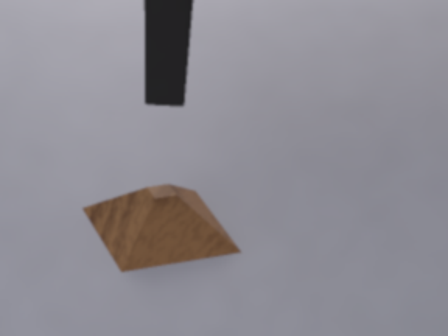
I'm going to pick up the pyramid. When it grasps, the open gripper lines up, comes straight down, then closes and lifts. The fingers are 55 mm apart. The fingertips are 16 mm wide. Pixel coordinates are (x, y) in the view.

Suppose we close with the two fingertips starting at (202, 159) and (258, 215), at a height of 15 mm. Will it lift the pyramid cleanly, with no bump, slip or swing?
No
